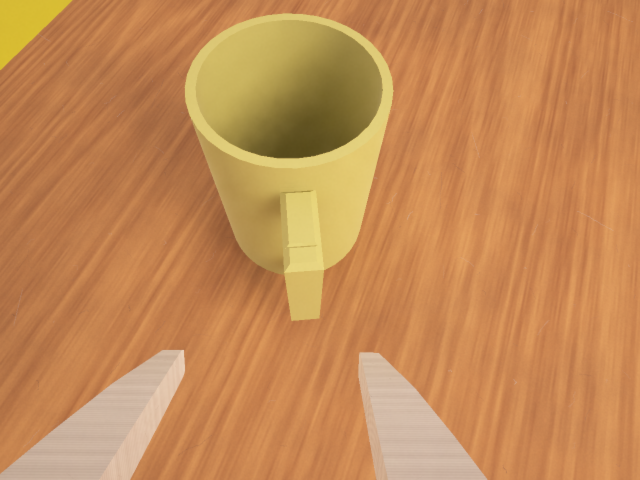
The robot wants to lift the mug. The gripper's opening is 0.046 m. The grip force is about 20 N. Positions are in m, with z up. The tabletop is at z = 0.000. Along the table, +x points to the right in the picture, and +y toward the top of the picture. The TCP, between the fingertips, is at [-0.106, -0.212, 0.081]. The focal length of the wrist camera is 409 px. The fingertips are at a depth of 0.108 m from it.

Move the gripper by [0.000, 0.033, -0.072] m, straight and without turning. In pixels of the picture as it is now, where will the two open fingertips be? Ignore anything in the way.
[237, 312] and [338, 313]

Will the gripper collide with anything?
No.

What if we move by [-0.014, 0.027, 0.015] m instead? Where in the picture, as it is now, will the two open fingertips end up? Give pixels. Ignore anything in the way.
[127, 243] and [306, 246]

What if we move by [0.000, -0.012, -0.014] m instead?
[192, 411] and [354, 413]
